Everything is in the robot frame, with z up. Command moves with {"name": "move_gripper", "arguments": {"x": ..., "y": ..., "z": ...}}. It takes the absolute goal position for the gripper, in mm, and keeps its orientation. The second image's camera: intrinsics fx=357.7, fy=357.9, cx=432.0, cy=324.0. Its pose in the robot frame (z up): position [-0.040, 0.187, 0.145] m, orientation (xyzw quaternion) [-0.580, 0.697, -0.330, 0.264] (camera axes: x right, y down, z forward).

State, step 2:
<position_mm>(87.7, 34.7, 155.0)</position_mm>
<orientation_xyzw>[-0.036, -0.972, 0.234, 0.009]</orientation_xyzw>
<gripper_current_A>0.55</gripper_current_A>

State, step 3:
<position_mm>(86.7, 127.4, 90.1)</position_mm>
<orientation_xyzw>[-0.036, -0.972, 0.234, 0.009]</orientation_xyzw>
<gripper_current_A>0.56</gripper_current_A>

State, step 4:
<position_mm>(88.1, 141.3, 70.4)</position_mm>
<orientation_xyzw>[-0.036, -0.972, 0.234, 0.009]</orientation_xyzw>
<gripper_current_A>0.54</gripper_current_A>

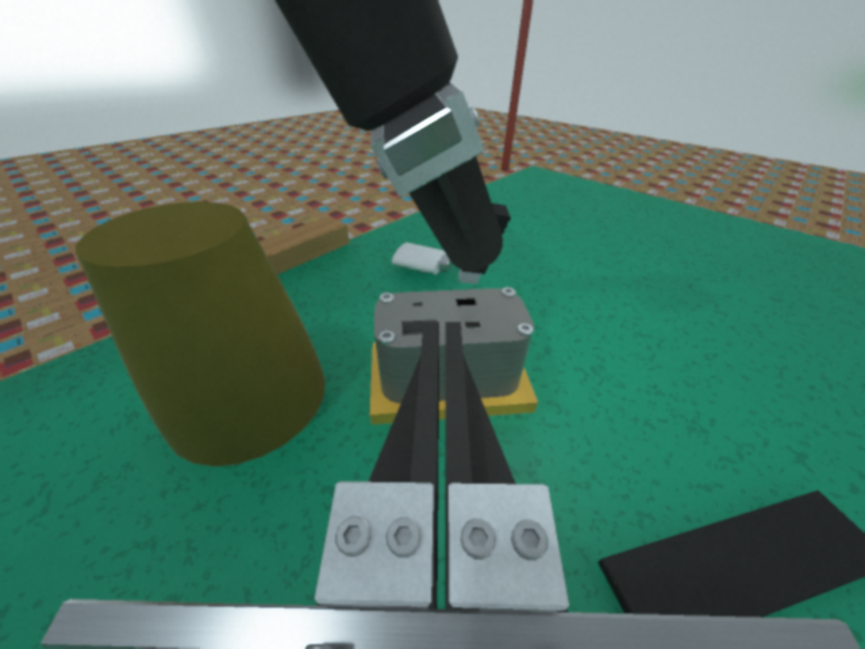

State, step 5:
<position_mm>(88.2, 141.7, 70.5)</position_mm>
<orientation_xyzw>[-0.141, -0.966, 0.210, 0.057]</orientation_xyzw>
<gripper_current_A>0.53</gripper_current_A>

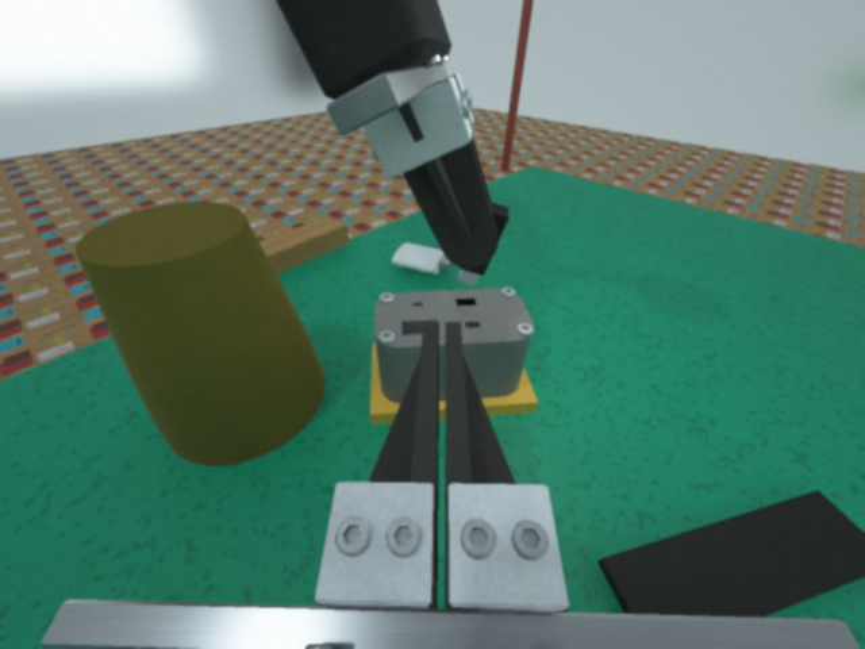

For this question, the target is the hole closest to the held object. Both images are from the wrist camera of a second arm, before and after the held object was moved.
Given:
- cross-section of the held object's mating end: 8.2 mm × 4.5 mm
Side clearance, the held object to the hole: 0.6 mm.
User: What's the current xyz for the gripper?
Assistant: (88.2, 141.7, 70.5)

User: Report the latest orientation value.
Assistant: [-0.141, -0.966, 0.210, 0.057]

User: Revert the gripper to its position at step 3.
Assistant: {"name": "move_gripper", "arguments": {"x": 86.7, "y": 127.4, "z": 90.1}}
